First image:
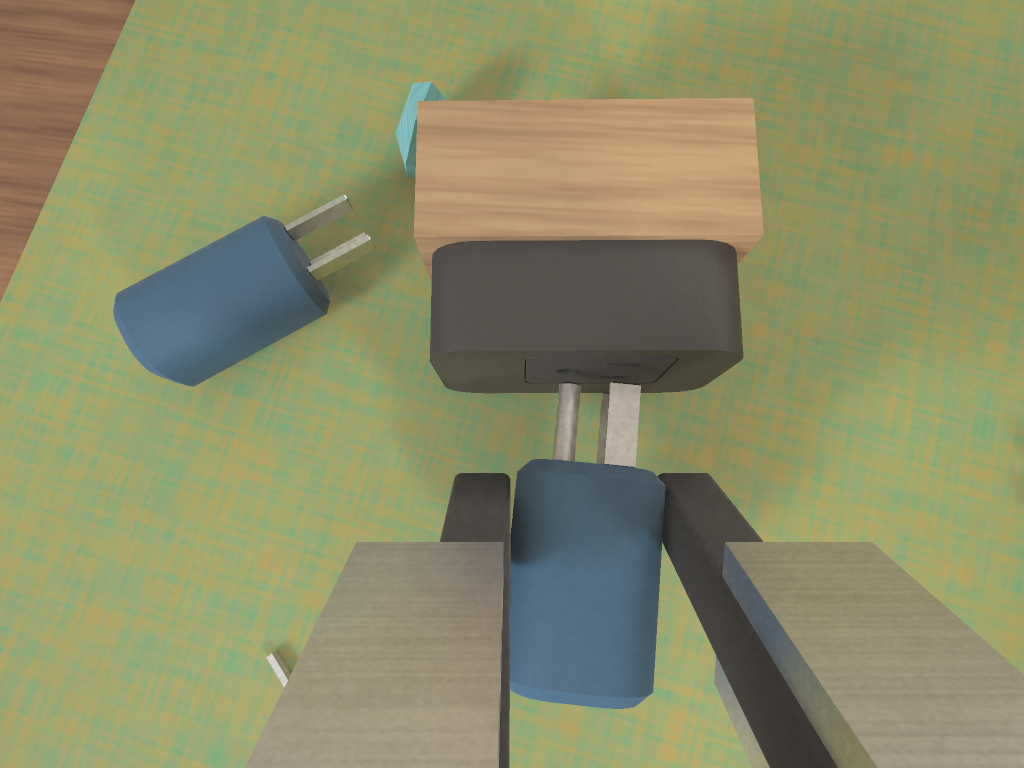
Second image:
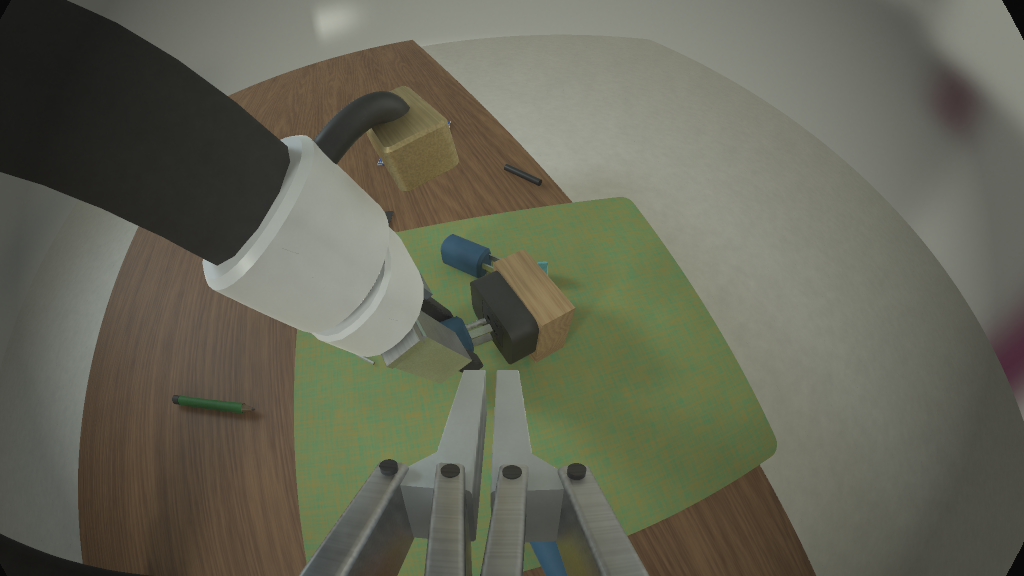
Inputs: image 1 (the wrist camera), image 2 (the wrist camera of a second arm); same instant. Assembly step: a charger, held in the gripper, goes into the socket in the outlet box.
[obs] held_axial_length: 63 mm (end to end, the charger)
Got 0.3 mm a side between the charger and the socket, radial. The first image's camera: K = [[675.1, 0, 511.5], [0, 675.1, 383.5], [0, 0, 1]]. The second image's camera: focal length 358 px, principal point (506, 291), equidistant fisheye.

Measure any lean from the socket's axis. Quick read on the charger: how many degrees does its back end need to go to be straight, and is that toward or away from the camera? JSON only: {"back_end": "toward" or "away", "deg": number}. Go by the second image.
{"back_end": "toward", "deg": 3}
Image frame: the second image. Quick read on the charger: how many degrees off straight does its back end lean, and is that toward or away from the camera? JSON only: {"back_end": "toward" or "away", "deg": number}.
{"back_end": "away", "deg": 3}
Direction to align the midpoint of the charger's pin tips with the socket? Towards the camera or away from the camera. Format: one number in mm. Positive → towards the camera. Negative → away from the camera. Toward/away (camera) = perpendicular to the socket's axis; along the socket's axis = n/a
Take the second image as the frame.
0.0
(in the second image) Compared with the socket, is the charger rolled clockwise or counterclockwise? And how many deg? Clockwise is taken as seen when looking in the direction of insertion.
1° clockwise
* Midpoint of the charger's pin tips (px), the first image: (597, 386)
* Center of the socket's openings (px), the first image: (595, 371)
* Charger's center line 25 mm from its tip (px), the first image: (587, 501)
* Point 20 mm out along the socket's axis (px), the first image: (598, 463)
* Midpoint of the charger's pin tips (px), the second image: (488, 326)
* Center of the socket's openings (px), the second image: (492, 324)
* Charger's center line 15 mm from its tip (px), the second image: (470, 333)
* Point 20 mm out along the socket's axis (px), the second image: (469, 335)
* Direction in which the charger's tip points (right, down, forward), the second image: [0.90, -0.33, 0.27]
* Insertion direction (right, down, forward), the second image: [0.85, -0.40, 0.33]
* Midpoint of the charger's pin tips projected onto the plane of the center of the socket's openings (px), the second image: (492, 324)
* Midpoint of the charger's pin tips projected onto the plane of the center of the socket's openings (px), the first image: (596, 371)
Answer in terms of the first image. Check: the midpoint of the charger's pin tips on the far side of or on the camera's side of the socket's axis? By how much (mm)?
0.1 mm to the far side
